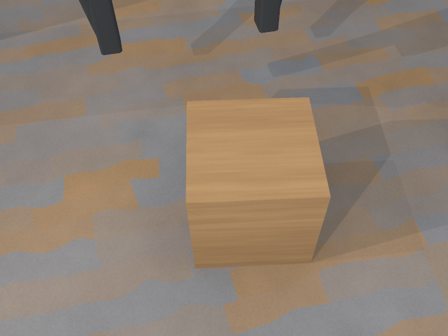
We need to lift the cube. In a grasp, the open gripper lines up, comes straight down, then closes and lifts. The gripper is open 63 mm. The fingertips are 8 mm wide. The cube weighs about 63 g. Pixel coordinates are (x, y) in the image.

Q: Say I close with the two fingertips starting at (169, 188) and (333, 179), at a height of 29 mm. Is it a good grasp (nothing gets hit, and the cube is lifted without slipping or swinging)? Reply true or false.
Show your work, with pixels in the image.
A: Way in: clear.
The fingers overlap it by 18 mm from their tips.
Width at the pads: 47 mm
Once gripped, the pads press on it head-on.
Weight: about 63 g
Center of mass: (250, 184), 4 mm horizontally from the middle of where it's gripped
The pads can hold that.
Answer: true
